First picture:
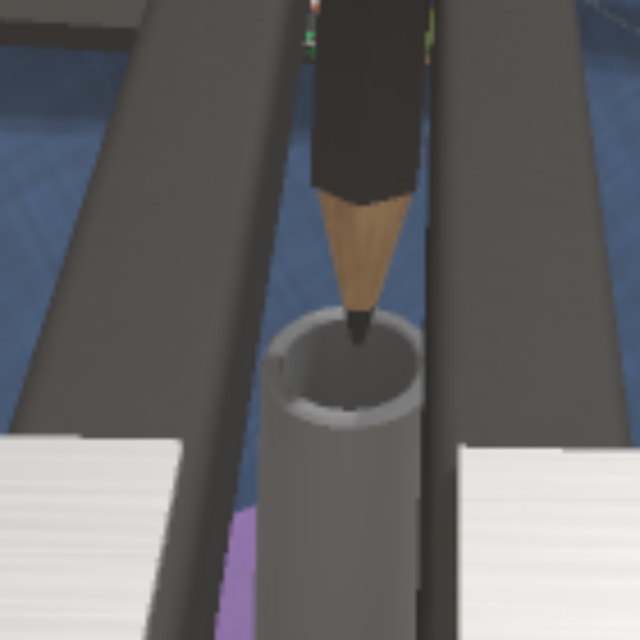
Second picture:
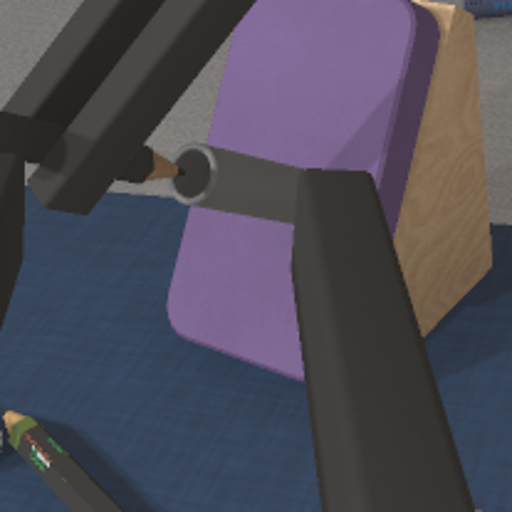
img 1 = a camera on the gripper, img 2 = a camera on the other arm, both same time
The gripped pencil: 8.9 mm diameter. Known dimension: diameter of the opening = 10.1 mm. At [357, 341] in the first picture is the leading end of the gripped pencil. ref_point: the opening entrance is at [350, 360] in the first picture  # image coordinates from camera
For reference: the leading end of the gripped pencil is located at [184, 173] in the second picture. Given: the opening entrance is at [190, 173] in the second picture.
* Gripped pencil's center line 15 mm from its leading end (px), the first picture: [366, 167]
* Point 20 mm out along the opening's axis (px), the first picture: [362, 125]
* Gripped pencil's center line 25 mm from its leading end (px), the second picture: [104, 156]
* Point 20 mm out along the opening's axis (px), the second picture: [128, 159]
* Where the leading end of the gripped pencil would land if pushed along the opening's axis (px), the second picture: [188, 174]
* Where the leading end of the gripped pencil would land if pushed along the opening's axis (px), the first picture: [357, 355]
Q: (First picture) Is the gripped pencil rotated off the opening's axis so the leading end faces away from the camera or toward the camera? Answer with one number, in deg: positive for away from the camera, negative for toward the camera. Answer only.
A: 0
